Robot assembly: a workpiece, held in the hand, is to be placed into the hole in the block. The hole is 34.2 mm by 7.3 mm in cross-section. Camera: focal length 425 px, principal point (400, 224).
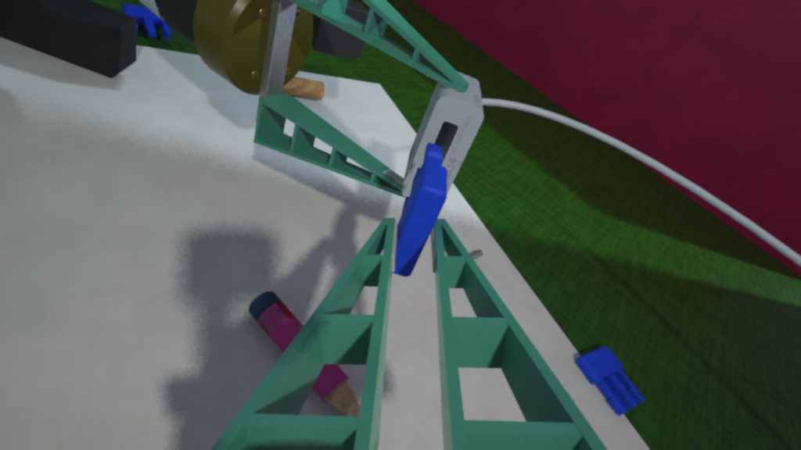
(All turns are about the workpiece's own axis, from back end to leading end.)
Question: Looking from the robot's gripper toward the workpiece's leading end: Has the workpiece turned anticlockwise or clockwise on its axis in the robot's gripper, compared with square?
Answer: clockwise
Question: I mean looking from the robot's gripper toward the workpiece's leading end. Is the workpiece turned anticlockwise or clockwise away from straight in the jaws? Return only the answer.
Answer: clockwise
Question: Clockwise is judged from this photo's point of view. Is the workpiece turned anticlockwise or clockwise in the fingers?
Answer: clockwise
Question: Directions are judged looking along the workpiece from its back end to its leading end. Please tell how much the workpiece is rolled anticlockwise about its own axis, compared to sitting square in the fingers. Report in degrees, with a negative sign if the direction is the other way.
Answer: -19
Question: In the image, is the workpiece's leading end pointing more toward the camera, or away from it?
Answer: away
